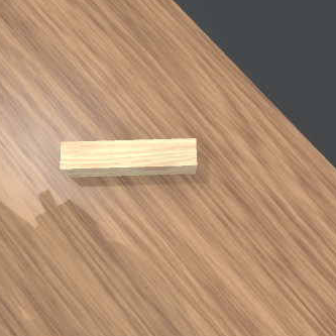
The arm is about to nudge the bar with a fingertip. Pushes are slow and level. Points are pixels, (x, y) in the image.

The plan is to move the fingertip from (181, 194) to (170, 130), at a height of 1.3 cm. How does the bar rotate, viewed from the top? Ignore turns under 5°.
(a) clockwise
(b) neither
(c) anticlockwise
c
